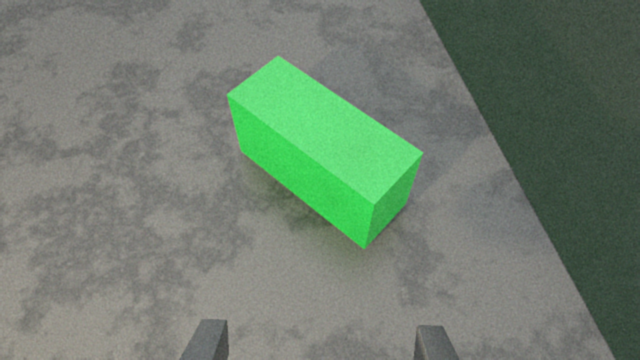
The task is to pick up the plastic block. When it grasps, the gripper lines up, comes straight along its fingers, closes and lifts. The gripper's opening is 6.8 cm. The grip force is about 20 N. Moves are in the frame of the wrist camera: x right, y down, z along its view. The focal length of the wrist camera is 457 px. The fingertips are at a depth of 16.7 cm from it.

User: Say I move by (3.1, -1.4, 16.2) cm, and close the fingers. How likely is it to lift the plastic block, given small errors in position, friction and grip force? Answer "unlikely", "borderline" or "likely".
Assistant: unlikely

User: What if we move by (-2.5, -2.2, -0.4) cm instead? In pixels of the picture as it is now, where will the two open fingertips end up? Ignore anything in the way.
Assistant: (156, 280) and (347, 285)

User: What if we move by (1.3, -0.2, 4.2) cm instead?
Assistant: (274, 302) and (424, 306)

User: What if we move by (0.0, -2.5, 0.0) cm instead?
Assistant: (227, 270) and (414, 275)
